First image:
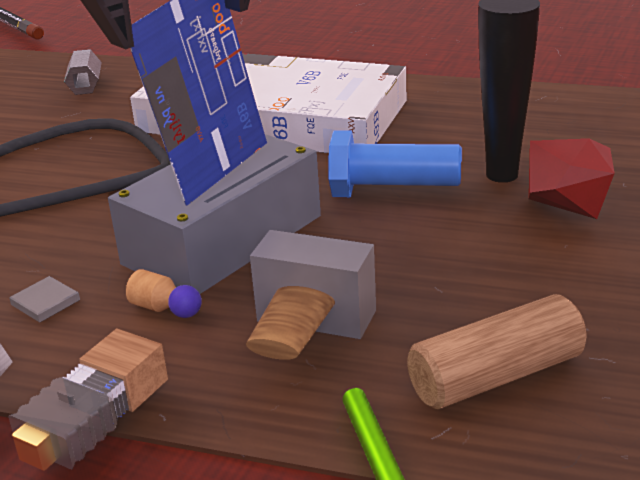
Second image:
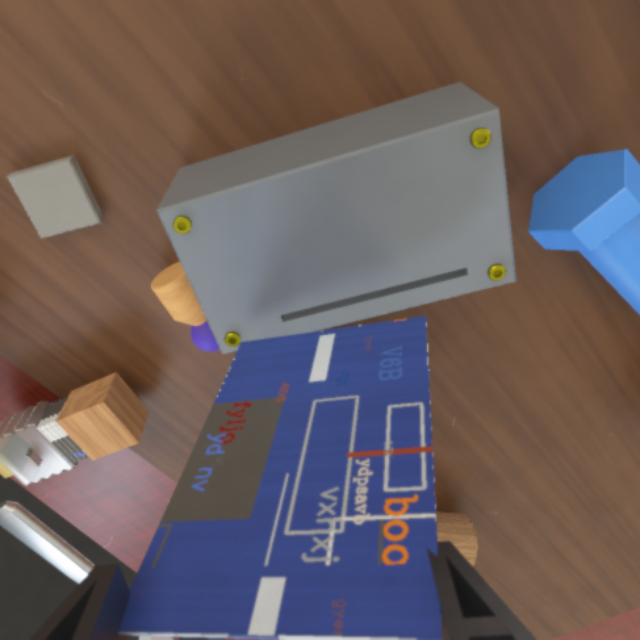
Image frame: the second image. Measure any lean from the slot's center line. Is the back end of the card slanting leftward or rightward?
It slants leftward.
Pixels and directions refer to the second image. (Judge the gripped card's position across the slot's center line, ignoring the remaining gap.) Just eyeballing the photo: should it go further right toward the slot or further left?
It should go further right.
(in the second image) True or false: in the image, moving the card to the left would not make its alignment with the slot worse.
False
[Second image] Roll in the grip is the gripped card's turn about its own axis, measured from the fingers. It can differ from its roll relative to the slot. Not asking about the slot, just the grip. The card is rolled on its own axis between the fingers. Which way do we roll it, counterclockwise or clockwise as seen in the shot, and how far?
Clockwise, 9°
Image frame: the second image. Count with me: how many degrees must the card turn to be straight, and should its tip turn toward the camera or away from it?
2 degrees, toward the camera.
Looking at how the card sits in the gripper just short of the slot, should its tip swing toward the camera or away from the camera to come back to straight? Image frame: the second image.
Its tip should swing 2° toward the camera.
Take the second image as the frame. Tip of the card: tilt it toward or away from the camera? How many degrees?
Toward, 2°
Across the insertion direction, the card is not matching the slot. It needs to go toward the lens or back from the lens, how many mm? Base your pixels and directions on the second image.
Toward the lens, 3.4 mm.
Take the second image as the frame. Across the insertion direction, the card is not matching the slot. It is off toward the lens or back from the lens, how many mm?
Back from the lens, 3.4 mm.
